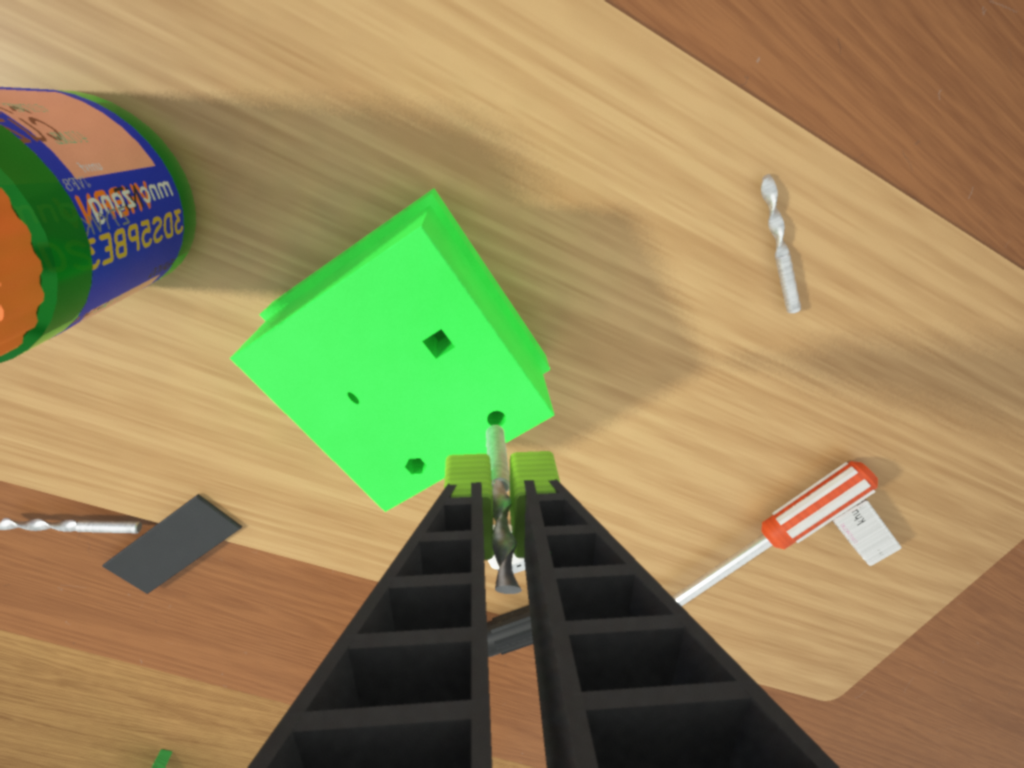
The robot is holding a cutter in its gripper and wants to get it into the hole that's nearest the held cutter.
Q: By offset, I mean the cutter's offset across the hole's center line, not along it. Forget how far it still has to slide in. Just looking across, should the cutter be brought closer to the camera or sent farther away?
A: farther away
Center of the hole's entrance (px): (496, 418)
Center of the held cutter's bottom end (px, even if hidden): (495, 431)
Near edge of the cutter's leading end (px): (494, 425)
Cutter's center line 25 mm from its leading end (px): (499, 485)
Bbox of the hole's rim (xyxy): [486, 410, 506, 427]
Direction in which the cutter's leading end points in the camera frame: [-0.07, -0.46, 0.89]
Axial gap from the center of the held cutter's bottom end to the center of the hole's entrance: 19 mm
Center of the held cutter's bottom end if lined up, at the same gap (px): (499, 452)
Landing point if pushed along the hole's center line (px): (492, 399)
